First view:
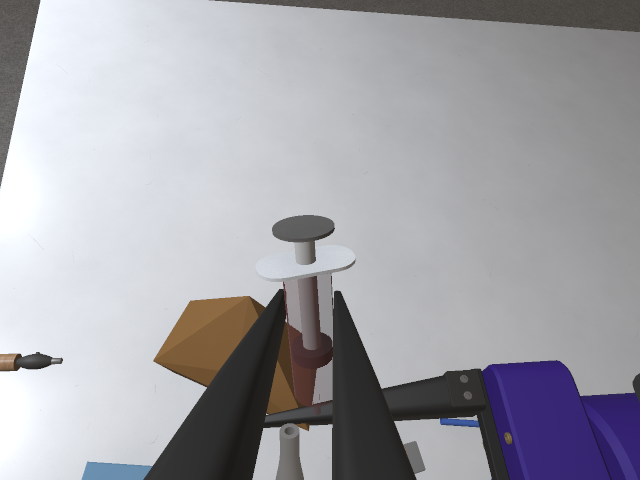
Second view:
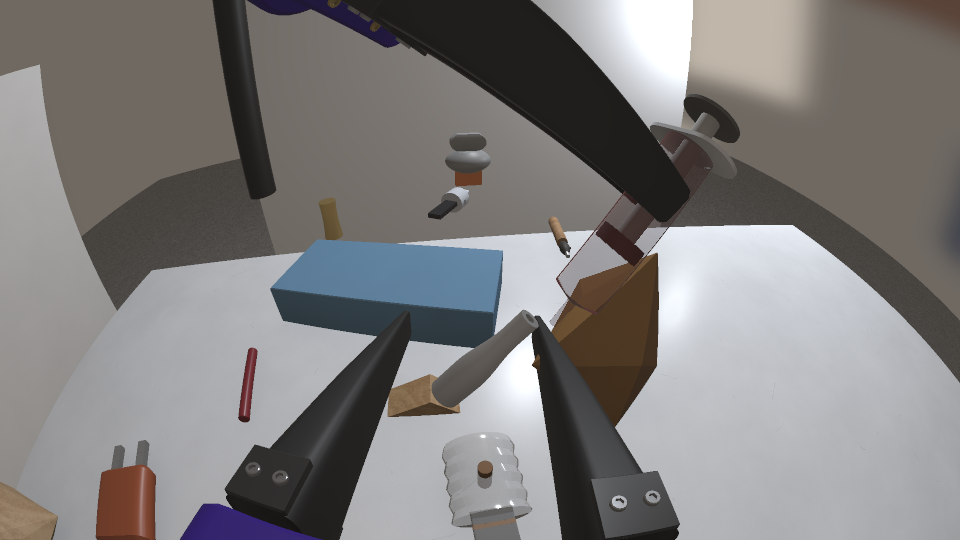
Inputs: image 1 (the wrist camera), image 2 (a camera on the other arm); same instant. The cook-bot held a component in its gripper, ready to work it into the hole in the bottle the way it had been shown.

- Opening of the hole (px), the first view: (289, 430)
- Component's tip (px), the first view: (317, 412)
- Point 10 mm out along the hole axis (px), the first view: (289, 414)
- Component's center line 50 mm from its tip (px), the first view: (311, 328)
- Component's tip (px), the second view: (552, 324)
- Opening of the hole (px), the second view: (530, 318)
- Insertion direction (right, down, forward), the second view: [-0.64, 0.68, 0.36]
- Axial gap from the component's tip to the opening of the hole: 9.5 mm
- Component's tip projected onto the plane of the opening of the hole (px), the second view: (534, 339)
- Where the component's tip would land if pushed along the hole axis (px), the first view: (317, 428)
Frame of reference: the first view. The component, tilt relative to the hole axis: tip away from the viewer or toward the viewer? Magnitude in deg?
Away, 5°
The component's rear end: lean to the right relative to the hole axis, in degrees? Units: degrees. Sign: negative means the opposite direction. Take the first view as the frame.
-4
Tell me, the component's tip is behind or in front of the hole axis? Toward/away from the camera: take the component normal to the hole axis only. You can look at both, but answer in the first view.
Behind
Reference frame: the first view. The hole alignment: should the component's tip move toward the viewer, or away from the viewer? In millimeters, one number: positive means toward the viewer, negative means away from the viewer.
1.5
